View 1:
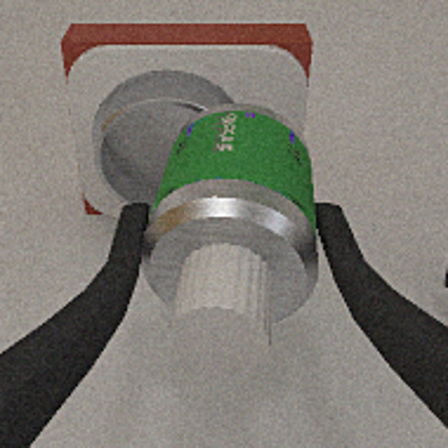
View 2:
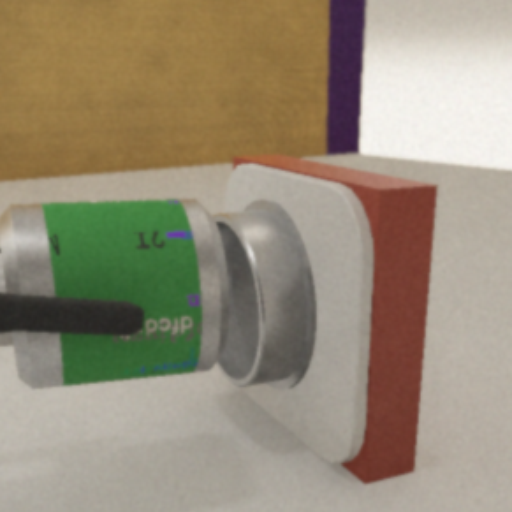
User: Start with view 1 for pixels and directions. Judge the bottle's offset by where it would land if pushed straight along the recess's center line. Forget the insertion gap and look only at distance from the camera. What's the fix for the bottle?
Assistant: Move it away from the camera.
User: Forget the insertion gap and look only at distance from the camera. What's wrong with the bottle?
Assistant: Too close to the camera.
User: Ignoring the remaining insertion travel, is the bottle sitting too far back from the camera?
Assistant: No.
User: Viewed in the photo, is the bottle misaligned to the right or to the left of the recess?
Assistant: Right
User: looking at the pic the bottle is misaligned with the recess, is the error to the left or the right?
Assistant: to the right
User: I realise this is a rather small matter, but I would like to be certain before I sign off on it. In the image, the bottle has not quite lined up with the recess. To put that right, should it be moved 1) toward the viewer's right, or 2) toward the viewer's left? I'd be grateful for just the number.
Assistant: 2
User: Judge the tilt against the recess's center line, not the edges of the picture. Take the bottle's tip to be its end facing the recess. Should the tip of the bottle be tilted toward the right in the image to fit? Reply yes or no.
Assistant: no
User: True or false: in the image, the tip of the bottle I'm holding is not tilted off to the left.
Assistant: True
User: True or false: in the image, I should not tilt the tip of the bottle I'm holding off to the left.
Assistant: False
